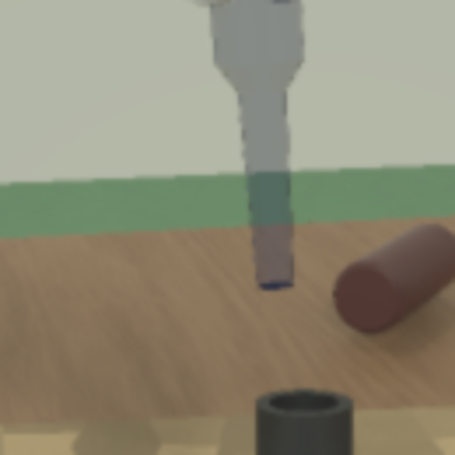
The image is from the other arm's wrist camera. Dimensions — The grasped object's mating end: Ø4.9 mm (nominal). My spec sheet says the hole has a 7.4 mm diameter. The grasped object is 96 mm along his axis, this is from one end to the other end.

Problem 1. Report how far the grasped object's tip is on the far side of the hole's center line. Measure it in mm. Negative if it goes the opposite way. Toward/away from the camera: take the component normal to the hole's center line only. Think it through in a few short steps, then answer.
Tip at (275, 285), hole at (304, 402)
Gap along the axis ≈ 11.8 mm
Pushed straight in, it lands at (276, 394)
Its miss has a component of 7.4 px away from the camera
Scale that way ≈ 2.56 px/mm
Offset = 7.4 / 2.56 = 2.9 mm
So: 2.9

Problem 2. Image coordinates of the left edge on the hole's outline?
(268, 402)

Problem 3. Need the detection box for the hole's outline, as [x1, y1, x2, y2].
[269, 392, 339, 412]

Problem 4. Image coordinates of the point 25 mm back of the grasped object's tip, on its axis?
(258, 38)

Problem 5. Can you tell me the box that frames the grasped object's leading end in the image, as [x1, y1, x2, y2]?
[257, 281, 294, 290]

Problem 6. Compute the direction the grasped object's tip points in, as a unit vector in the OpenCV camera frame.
[0.06, 0.94, 0.34]

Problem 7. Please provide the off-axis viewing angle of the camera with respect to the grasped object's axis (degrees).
78°

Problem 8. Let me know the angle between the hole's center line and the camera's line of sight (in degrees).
74°
